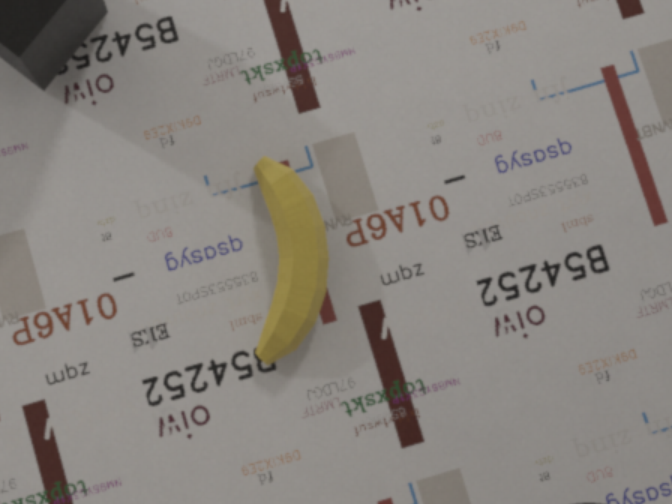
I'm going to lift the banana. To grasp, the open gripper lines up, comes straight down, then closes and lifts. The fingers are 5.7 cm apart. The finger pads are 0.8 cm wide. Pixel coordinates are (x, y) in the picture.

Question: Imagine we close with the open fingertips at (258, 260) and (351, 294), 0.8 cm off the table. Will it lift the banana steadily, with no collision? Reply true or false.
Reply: true
